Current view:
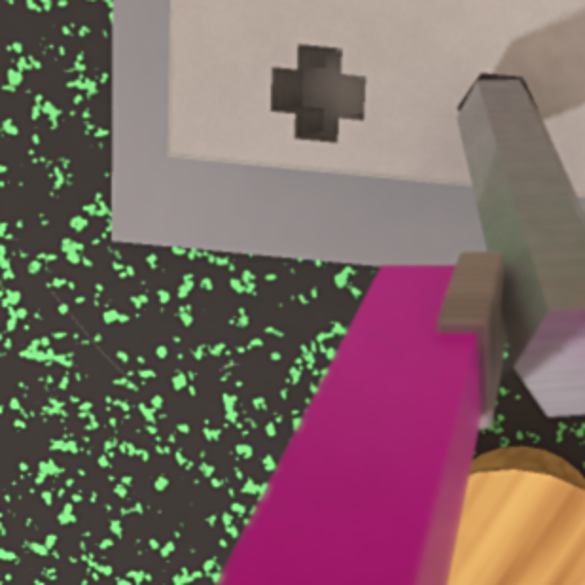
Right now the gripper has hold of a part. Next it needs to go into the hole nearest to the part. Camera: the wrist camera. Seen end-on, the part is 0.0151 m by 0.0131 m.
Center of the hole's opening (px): (499, 112)
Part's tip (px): (498, 116)
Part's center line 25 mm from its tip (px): (514, 161)
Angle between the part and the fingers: 11.1 deg
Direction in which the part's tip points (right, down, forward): [-0.17, -0.45, 0.87]
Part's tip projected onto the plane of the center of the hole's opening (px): (503, 112)
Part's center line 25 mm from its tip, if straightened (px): (488, 123)
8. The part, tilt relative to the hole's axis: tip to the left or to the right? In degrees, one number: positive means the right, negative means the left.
-9.0
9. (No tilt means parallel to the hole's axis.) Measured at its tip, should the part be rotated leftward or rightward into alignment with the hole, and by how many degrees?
Rightward, 9.0°
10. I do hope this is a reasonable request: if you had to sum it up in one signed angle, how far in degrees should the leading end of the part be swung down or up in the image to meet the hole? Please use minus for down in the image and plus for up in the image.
-14.0°
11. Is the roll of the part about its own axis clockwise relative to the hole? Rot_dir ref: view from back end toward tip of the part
No
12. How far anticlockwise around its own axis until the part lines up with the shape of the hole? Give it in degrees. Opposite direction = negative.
-5.8
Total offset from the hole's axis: 0.8 mm
